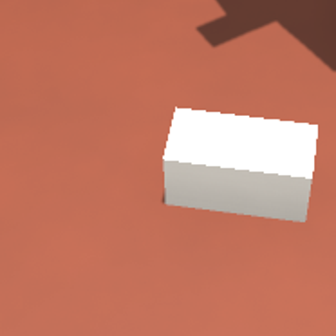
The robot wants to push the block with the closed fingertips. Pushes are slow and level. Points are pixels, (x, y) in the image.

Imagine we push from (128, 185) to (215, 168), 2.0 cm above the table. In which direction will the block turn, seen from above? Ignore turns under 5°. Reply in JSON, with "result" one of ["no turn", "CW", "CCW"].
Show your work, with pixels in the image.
In the image, it goes mostly right.
The center of mass is at (240, 165).
The push's line passes through the center of mass.
Pushing right, through the center of mass, slides it with almost no turn.
Answer: {"result": "no turn"}
